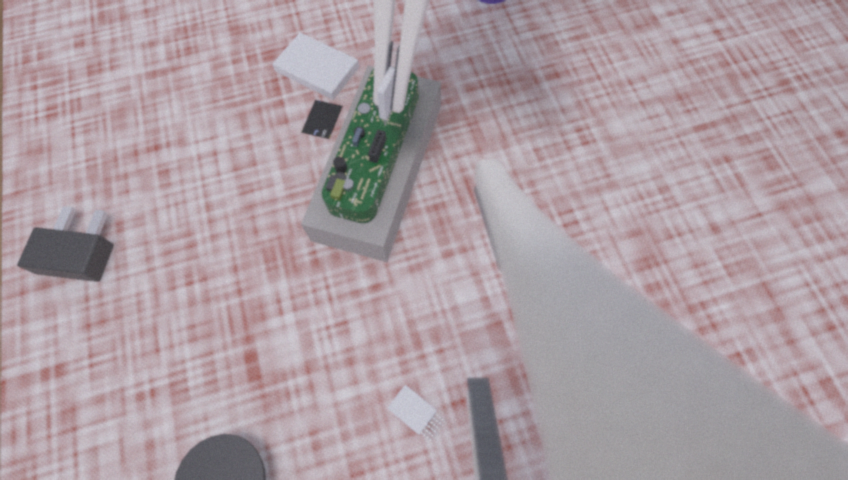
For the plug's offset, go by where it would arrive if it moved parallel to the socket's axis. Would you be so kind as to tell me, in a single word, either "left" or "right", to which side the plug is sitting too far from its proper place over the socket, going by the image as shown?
right
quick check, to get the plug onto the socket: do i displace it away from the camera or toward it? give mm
toward the camera, 2.3 mm
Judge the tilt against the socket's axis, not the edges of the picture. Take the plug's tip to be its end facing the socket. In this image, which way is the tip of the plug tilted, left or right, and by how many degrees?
Left, 2 degrees
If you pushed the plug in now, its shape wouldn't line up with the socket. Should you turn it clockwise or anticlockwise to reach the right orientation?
Turn it anticlockwise.
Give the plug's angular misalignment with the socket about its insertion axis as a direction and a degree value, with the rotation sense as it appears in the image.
clockwise 5 deg
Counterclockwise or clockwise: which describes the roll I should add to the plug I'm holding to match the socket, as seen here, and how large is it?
Counterclockwise, 5°.
